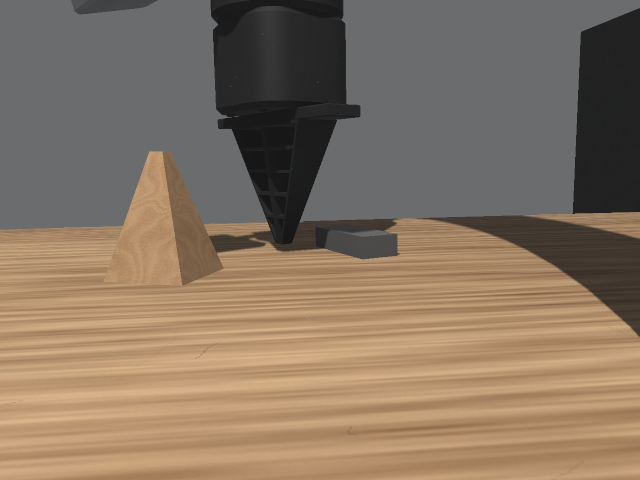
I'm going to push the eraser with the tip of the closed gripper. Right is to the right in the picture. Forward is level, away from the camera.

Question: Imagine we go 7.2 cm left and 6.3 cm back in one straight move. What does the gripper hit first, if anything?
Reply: The wooden pyramid
